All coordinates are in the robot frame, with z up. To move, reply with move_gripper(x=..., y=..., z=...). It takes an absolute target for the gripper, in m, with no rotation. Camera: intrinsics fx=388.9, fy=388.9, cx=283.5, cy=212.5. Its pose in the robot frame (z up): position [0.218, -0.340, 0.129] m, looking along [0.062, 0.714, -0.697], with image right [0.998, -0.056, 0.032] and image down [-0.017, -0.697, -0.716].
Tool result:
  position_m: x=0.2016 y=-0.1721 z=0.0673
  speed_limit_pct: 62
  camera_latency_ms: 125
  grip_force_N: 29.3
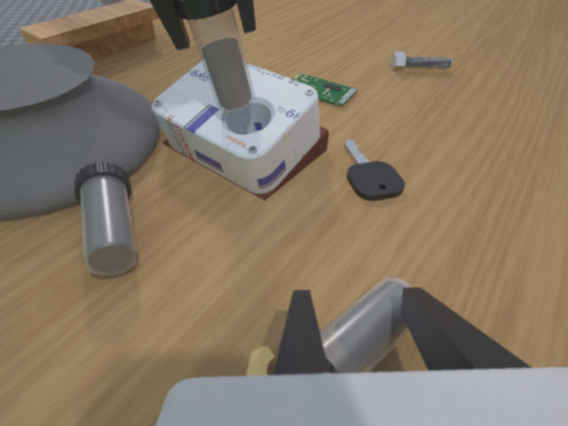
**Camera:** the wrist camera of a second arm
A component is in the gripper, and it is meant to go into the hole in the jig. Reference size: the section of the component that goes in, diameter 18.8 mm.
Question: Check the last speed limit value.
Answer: 62%

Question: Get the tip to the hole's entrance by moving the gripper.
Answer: move_gripper(x=0.2067, y=-0.1738, z=0.0619)
